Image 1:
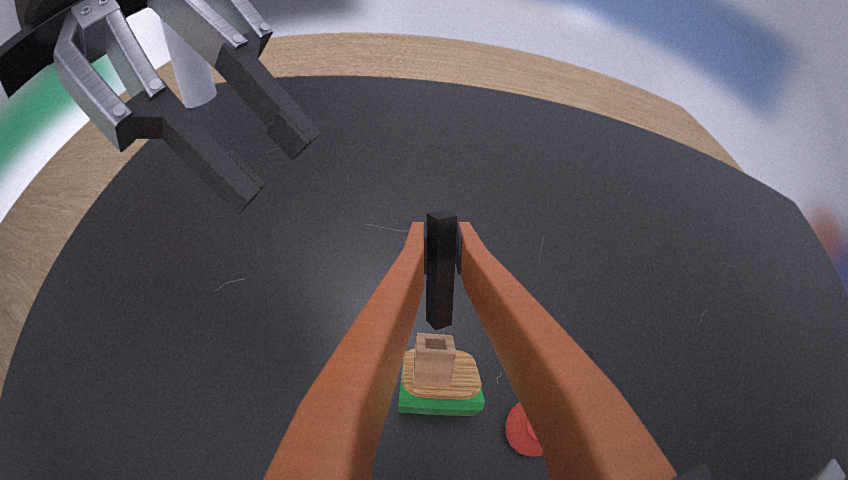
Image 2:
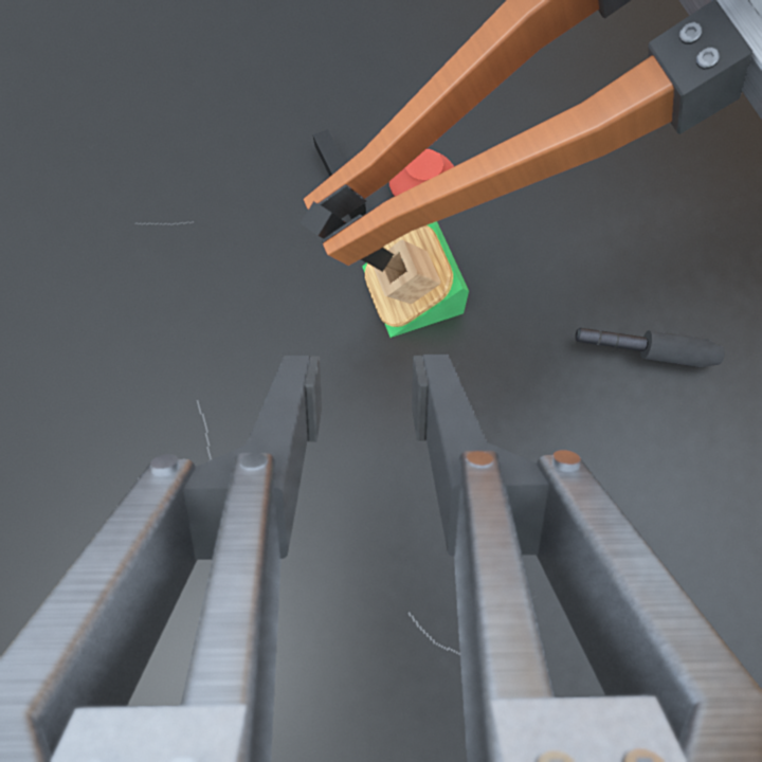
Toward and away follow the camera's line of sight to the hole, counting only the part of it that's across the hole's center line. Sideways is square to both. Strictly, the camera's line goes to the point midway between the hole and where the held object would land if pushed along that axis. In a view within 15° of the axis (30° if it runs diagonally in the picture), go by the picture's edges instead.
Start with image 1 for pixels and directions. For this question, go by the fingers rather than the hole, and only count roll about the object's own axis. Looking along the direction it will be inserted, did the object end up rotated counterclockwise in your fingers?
Yes

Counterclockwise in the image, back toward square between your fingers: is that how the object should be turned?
No

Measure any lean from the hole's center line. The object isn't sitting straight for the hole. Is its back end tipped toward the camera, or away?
Toward

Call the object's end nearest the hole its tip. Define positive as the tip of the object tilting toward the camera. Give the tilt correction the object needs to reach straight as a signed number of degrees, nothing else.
11

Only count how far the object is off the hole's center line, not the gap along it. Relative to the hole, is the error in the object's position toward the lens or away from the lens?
Toward the lens

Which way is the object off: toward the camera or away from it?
Toward the camera, 2.2 mm.

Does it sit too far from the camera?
No.

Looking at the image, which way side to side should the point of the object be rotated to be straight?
Left

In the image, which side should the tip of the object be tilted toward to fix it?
Left

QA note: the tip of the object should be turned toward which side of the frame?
Left

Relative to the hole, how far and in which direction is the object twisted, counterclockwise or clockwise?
It's twisted 28° counterclockwise.

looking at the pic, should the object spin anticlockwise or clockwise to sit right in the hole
clockwise
